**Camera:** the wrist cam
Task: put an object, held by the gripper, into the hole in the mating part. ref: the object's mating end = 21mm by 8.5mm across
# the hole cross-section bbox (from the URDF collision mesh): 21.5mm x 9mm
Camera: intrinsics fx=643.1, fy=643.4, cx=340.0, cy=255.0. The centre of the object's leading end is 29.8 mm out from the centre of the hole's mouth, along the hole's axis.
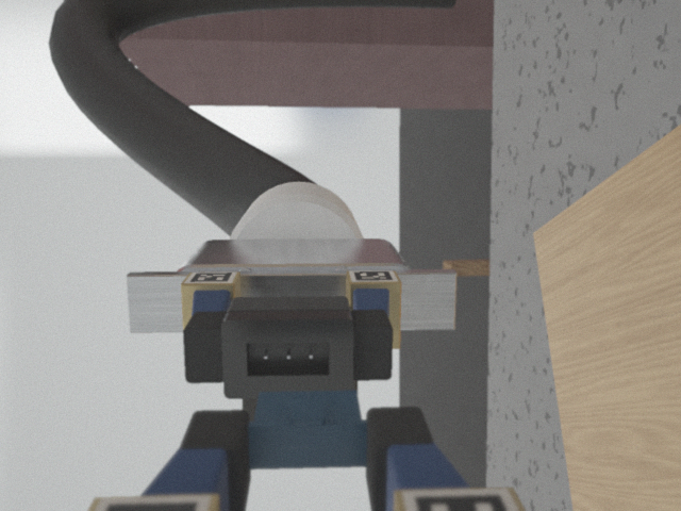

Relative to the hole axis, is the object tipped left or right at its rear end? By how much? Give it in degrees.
0°
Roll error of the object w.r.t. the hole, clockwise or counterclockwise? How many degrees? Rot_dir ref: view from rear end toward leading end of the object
0°
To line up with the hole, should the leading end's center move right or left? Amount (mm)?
5.4 mm left
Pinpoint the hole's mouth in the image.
[288, 359]
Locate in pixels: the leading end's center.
[308, 408]
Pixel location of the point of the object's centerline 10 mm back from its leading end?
[308, 430]
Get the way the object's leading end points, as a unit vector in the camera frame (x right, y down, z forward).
[-0.05, -0.21, 0.98]
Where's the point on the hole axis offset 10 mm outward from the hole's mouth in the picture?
[286, 373]
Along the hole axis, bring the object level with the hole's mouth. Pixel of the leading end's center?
[308, 359]
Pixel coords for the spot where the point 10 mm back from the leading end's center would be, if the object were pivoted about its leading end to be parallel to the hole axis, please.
[308, 430]
